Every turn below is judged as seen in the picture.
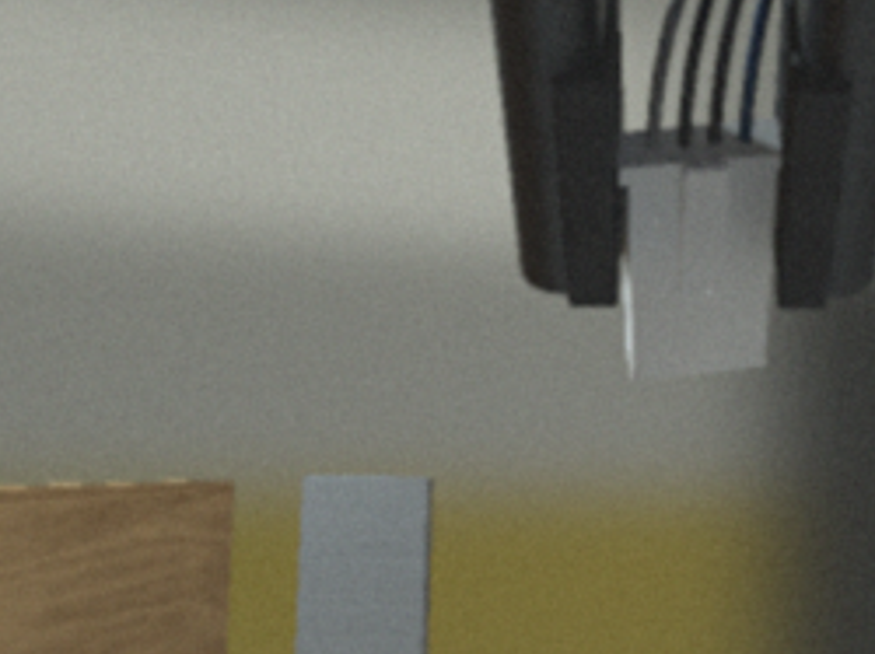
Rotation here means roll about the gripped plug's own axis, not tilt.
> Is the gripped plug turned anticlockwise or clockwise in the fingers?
Anticlockwise

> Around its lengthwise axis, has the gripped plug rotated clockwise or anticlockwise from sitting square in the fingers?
Anticlockwise

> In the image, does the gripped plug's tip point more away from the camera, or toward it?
Away
